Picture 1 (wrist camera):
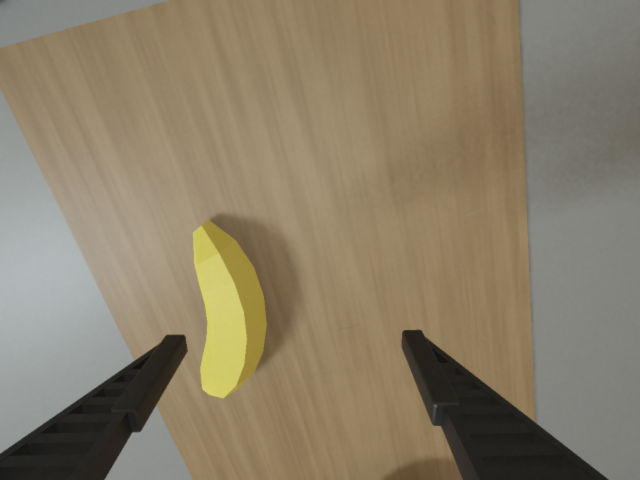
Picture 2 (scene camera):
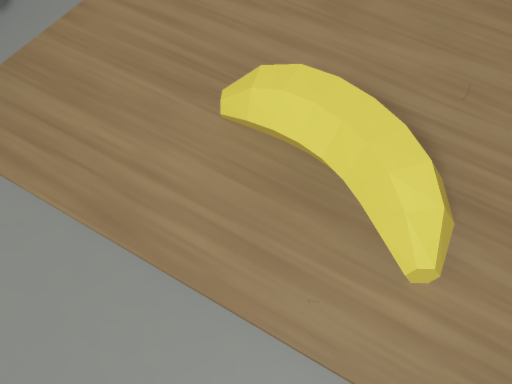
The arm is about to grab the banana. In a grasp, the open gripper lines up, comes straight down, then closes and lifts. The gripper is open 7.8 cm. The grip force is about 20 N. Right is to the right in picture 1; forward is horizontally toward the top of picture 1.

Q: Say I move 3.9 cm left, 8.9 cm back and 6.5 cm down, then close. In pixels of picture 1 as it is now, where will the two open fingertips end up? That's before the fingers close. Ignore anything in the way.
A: [181, 401] and [304, 398]

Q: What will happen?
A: A finger catches its edge, and pushes it aside.

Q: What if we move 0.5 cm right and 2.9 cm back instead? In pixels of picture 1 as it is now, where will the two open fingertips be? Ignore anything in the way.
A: [209, 405] and [409, 401]

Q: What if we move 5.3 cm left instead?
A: [41, 343] and [256, 339]

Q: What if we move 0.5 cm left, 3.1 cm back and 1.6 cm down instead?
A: [198, 380] and [375, 376]

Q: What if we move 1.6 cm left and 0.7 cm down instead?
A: [151, 332] and [355, 328]
